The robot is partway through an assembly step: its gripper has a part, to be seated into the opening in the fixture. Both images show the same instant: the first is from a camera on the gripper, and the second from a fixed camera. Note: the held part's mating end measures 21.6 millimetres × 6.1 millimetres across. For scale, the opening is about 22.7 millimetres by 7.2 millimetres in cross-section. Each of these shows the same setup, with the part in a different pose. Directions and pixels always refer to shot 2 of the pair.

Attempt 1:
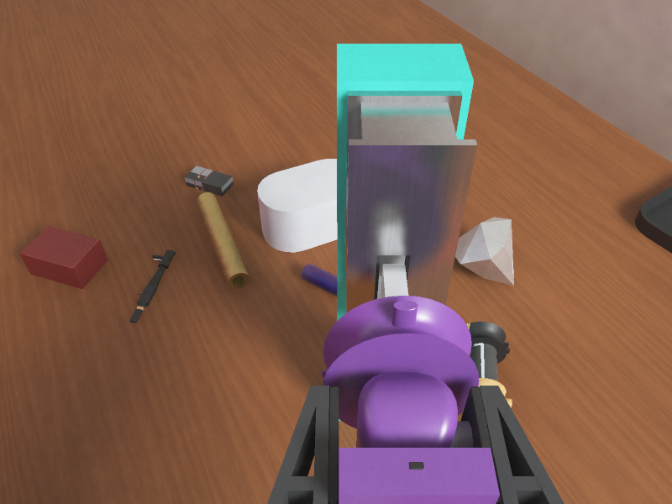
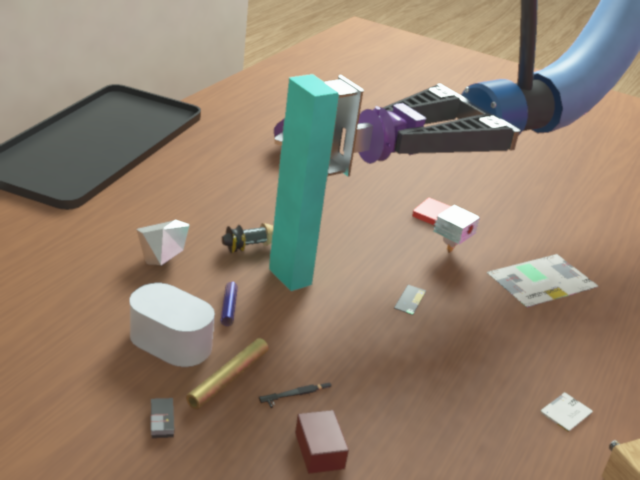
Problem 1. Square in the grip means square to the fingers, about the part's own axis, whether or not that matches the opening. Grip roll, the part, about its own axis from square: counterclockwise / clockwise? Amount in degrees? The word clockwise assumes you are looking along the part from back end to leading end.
0.0 deg
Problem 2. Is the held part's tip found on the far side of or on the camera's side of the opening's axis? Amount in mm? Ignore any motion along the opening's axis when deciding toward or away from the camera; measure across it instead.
0.0 mm
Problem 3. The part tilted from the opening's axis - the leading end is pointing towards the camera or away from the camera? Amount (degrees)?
0.0 deg
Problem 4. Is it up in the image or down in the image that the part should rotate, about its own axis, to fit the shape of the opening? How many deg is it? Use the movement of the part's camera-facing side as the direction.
0.0 deg

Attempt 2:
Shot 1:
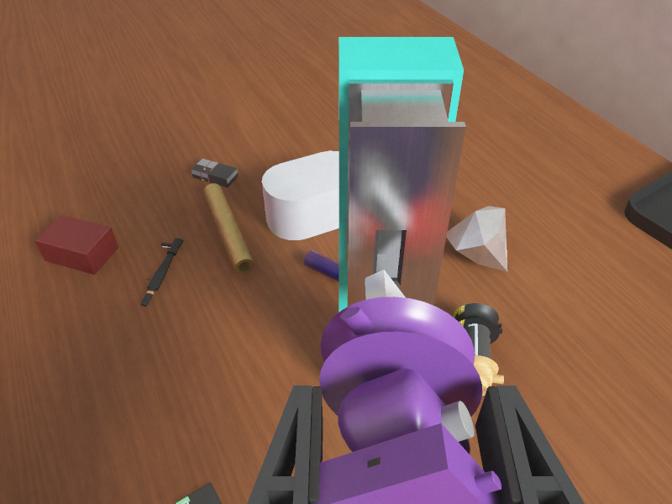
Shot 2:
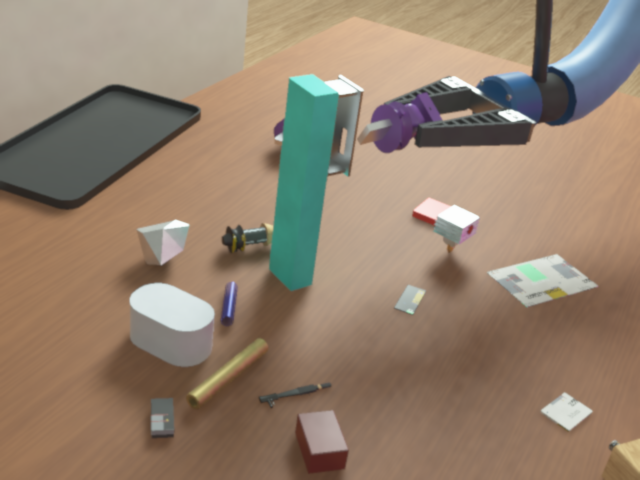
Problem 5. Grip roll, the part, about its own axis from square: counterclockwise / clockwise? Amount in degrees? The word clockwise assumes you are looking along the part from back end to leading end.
counterclockwise, 31.9 deg
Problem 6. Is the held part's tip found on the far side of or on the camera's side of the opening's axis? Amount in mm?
camera's side, 1.3 mm
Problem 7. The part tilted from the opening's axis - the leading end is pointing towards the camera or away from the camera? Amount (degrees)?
away, 2.3 deg
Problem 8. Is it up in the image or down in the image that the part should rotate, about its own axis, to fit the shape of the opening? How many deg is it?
up, 31.9 deg

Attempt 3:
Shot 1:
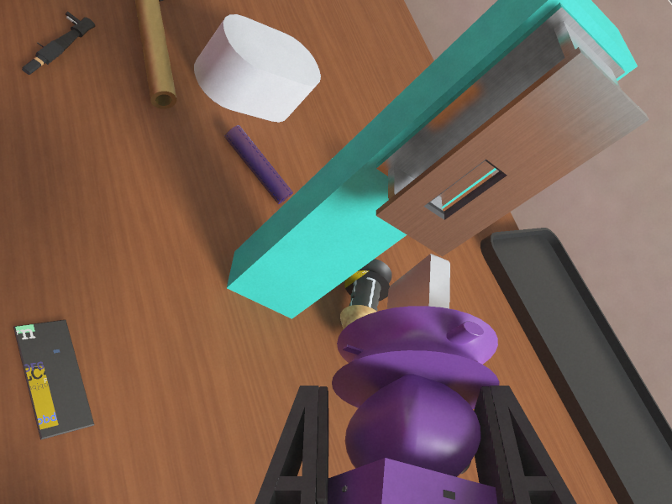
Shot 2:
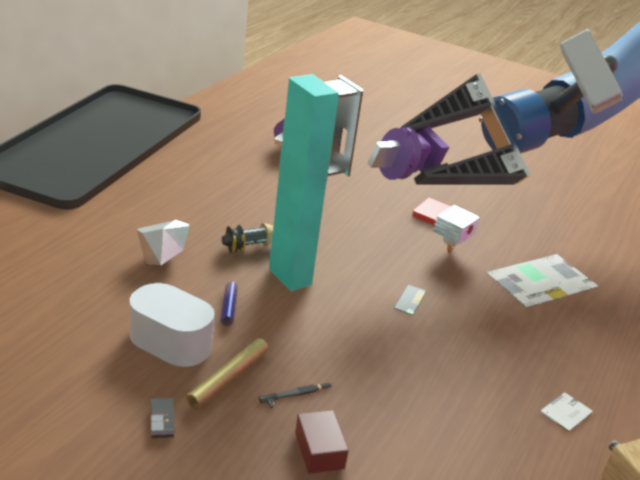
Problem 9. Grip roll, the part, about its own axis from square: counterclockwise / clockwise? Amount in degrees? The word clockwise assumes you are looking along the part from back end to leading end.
clockwise, 26.7 deg
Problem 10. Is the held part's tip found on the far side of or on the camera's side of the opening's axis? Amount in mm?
far side, 2.2 mm
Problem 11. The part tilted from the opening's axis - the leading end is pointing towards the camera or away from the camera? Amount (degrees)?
towards, 4.9 deg
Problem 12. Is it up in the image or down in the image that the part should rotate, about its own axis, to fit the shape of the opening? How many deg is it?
up, 11.2 deg

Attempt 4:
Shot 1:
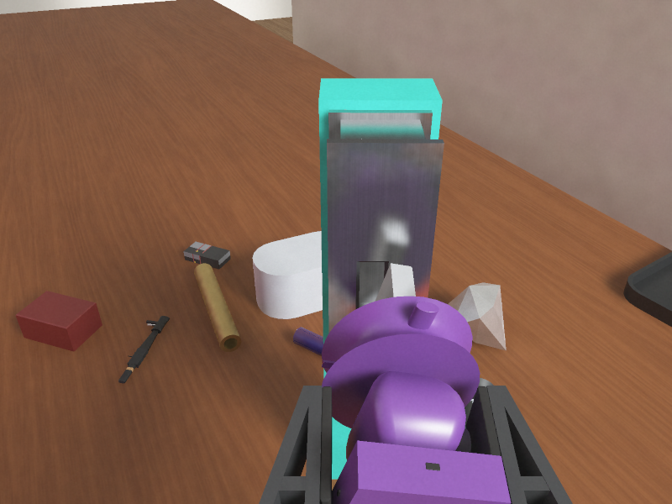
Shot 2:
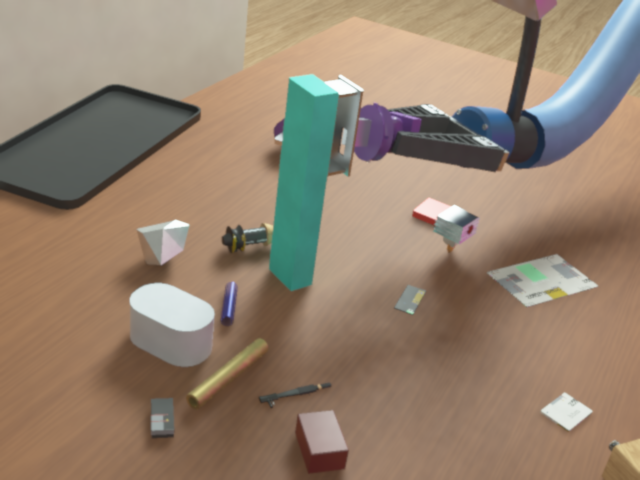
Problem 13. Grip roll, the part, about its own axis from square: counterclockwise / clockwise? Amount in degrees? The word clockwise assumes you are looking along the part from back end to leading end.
clockwise, 12.5 deg
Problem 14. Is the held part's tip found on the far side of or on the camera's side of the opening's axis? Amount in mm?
far side, 1.8 mm
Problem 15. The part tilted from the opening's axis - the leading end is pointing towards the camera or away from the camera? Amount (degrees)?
towards, 6.4 deg
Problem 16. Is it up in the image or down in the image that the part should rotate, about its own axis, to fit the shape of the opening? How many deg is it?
down, 12.5 deg
